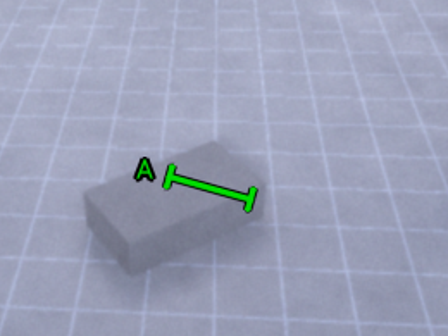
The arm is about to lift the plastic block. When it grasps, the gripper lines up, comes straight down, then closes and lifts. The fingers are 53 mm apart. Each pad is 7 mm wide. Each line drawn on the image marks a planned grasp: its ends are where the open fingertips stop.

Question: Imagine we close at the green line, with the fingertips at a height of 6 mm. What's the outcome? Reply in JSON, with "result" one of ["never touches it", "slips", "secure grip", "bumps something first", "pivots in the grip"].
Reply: {"result": "bumps something first"}
